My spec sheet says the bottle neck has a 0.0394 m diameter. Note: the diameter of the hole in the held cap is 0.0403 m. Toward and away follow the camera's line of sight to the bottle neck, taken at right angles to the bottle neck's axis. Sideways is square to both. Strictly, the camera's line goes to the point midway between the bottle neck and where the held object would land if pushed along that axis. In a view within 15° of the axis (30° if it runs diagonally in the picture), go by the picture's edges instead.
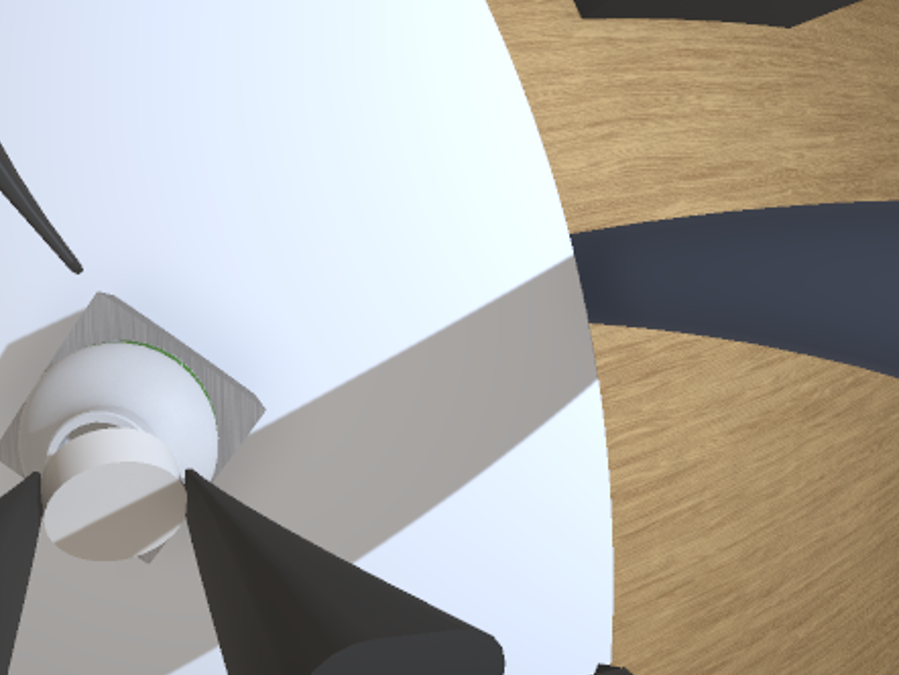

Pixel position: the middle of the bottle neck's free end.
(100, 469)
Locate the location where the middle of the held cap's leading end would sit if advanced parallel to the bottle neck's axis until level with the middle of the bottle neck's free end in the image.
(114, 470)
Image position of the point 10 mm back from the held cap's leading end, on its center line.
(114, 503)
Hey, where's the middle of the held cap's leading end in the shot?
(109, 480)
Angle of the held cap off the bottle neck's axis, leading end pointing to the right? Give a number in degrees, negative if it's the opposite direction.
-28
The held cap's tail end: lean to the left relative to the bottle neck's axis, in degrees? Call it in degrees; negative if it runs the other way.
-28
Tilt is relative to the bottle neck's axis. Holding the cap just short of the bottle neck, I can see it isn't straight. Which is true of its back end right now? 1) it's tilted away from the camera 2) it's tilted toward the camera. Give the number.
1
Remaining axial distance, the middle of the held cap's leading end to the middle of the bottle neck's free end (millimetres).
13.2 mm
